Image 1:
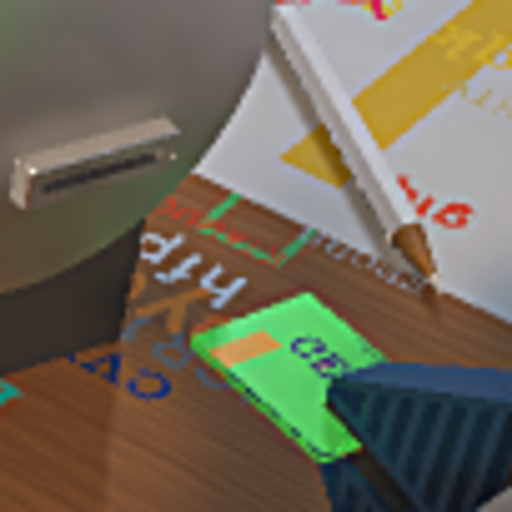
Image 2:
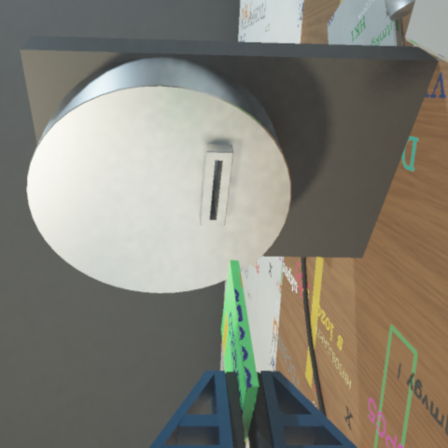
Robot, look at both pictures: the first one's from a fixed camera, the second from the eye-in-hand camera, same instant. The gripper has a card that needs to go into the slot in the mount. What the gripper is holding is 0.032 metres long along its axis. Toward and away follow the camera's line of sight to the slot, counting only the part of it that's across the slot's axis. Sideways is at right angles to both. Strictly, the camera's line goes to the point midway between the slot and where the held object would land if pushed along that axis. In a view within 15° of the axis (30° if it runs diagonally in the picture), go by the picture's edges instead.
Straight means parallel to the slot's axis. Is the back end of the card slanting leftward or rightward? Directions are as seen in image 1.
It slants rightward.
